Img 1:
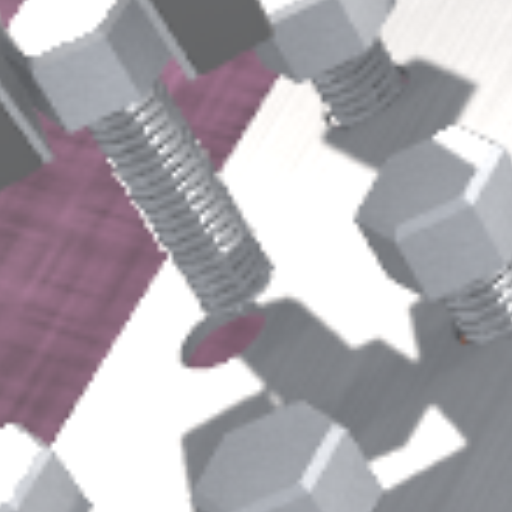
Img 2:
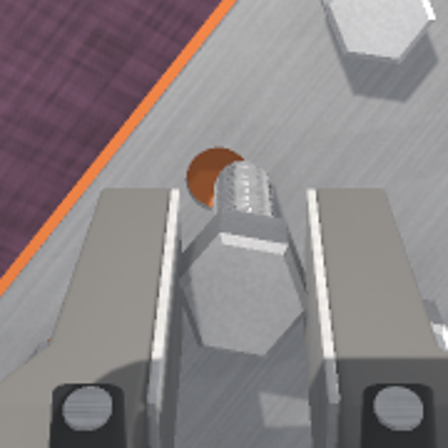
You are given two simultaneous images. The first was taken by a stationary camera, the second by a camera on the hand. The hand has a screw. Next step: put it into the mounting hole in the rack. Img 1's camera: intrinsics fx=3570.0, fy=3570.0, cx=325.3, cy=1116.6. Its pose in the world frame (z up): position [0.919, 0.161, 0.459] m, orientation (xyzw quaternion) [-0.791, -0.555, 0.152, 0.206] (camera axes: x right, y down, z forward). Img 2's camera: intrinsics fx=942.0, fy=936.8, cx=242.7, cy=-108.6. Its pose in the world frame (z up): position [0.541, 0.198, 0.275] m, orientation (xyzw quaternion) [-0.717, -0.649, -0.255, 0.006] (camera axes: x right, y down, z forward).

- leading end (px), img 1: [237, 287]
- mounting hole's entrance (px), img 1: [222, 335]
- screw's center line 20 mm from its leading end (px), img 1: [154, 152]
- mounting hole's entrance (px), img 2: [218, 179]
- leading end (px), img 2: [243, 187]
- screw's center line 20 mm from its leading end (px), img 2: [243, 235]
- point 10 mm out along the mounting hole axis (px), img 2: [216, 199]
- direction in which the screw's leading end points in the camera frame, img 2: [0.00, -0.05, 1.00]
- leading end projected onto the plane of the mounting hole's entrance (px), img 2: [243, 179]
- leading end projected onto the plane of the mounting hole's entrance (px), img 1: [255, 316]

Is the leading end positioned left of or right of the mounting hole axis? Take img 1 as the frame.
right

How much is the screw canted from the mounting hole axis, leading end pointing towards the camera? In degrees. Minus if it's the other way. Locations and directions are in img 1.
-2

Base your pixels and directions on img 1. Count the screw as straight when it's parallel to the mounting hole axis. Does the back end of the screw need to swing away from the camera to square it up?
Yes

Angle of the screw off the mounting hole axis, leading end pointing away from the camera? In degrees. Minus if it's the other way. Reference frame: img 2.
-1

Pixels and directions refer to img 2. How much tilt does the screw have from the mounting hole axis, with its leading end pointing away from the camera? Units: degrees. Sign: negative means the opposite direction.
-1
